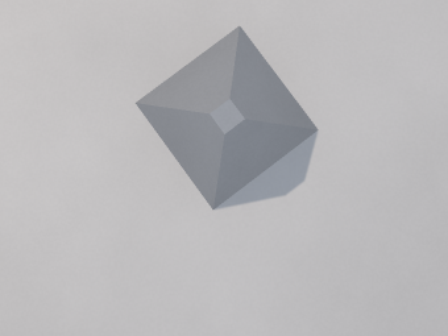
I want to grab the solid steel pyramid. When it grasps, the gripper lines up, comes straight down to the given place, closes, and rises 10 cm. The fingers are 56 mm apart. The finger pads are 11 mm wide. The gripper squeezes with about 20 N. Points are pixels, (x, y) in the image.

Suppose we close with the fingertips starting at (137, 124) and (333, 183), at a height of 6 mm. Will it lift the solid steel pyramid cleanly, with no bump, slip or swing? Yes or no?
No
